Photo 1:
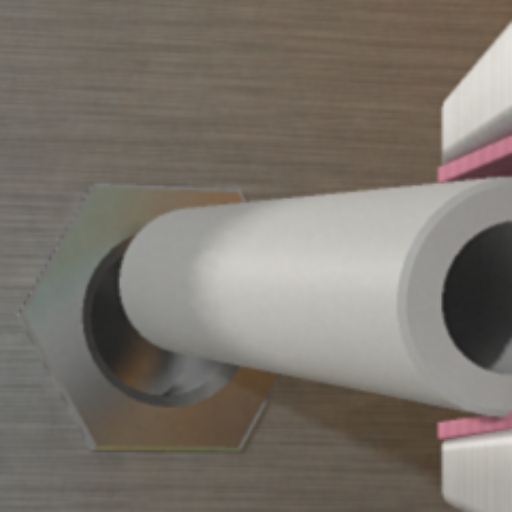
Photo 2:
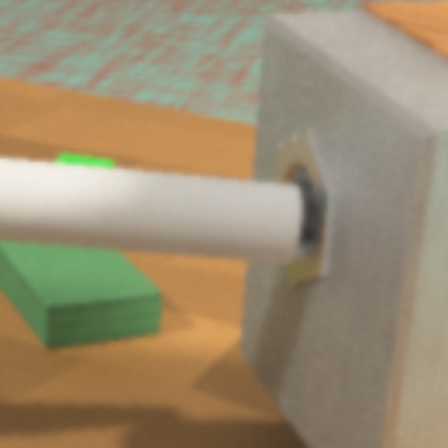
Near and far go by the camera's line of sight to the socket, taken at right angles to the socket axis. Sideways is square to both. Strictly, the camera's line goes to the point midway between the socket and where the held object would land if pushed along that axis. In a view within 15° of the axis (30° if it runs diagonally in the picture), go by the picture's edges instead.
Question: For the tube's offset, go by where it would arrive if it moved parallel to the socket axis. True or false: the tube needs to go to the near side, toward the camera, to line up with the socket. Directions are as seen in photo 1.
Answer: True

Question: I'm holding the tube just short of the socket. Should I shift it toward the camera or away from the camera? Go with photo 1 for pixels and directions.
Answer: I should shift it toward the camera.

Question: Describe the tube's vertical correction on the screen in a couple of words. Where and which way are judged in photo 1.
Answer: Move it down

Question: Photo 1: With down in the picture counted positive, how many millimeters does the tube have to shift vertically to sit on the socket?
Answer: 2.7 mm

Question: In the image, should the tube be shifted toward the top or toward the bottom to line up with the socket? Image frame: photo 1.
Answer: Toward the bottom

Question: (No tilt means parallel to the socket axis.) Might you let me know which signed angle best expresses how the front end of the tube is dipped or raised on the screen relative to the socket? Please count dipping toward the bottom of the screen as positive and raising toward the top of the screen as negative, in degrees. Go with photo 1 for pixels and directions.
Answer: -6.6°

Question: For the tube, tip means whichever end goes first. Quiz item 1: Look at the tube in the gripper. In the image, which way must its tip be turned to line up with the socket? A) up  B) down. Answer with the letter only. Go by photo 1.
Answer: B

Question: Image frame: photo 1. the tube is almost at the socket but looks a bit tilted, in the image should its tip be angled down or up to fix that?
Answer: its tip should be angled down.

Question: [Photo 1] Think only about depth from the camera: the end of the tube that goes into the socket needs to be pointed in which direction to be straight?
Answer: Toward the camera

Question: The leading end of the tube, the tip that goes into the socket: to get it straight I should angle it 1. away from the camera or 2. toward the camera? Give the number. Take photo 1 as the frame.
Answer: 2
